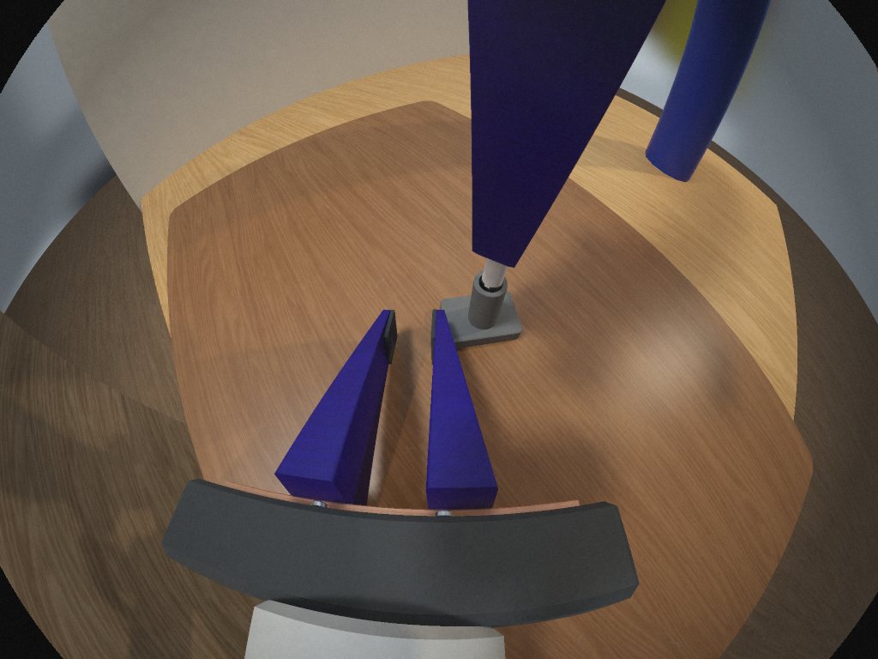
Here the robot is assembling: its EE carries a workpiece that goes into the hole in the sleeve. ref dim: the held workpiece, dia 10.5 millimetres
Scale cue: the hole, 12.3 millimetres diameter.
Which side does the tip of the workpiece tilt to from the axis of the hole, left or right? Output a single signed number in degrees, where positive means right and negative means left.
-3

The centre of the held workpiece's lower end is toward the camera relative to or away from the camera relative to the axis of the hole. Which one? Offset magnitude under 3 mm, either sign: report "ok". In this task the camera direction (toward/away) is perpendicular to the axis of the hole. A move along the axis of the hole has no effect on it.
ok

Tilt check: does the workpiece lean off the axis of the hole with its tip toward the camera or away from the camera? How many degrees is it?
Toward, 1 degree

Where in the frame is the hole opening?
(490, 282)

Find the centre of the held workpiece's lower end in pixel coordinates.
(491, 281)

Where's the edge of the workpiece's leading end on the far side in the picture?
(493, 274)

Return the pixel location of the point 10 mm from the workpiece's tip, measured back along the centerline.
(495, 268)

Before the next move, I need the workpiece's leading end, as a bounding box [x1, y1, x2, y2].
[481, 273, 501, 289]

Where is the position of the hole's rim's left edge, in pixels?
(478, 279)

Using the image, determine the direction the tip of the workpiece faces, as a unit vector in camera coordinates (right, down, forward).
[-0.08, 0.48, 0.87]

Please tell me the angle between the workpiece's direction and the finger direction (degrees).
0 degrees

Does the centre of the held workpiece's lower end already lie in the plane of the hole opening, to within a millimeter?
Yes

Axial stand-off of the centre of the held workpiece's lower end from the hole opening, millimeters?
0.4 mm

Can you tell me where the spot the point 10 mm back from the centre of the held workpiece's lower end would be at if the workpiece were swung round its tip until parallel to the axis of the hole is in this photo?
(494, 268)

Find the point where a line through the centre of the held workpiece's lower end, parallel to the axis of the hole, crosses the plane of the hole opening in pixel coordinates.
(491, 281)
